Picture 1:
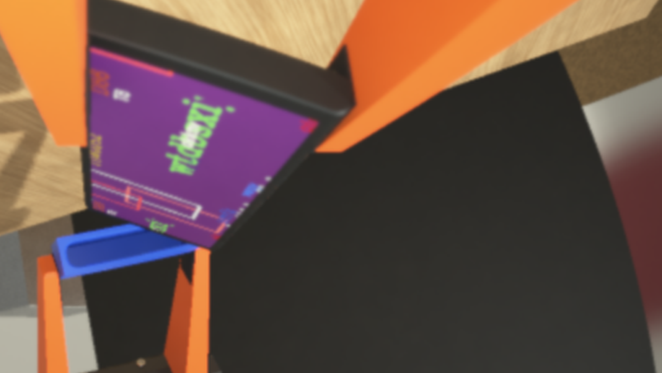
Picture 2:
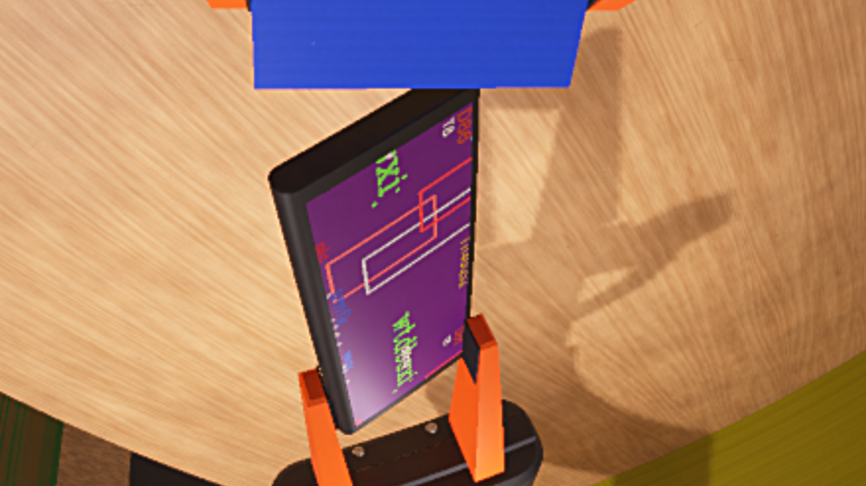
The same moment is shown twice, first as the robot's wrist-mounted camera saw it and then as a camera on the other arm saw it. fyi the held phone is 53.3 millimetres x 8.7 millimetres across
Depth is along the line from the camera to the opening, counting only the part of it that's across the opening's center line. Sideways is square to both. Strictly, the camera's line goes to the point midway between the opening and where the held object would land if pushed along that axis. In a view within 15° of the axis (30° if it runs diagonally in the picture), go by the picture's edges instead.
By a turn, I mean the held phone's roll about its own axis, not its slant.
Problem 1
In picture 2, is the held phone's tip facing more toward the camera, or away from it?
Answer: toward
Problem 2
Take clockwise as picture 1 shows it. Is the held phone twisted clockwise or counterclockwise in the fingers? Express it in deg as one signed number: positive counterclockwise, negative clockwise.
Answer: -19
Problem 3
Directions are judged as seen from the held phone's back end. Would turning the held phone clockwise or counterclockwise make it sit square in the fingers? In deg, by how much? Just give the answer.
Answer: 19° counterclockwise
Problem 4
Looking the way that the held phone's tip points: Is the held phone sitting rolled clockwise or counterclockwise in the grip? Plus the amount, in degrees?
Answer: 19° clockwise
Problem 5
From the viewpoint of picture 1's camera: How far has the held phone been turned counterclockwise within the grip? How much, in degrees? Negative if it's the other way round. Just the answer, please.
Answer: -19
